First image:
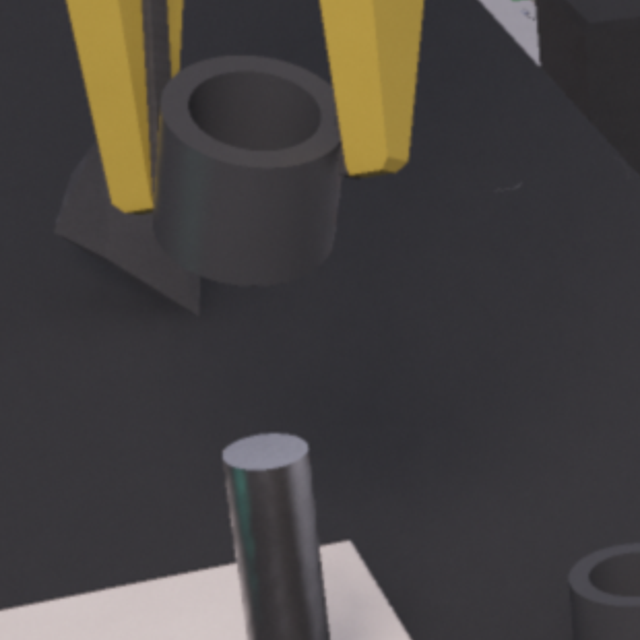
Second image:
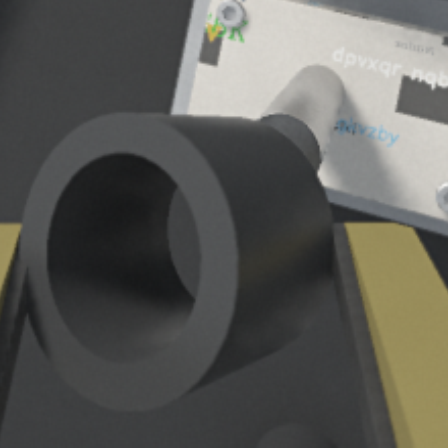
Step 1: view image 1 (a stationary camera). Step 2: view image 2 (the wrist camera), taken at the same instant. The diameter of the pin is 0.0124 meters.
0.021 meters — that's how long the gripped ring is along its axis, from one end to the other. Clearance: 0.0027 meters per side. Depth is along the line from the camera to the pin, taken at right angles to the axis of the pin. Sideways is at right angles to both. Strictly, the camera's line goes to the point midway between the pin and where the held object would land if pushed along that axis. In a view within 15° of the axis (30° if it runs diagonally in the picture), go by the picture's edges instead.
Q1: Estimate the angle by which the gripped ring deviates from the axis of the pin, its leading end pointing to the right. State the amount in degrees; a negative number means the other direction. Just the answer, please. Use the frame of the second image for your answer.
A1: 22

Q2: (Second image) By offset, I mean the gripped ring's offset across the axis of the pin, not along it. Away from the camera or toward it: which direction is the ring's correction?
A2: Toward the camera.

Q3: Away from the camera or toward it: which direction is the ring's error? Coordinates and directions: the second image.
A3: Away from the camera.
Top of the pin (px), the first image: (265,451)
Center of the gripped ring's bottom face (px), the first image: (243,230)
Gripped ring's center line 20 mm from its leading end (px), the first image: (254,116)
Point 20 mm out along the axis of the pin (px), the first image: (249,325)
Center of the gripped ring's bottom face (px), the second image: (232,232)
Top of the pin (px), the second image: (280,154)
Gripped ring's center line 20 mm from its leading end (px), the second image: (125,253)
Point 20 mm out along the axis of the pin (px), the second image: (259,190)
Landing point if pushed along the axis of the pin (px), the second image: (276,158)
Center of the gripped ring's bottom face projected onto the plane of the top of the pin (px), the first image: (271,450)

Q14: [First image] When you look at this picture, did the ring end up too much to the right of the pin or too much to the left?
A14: right
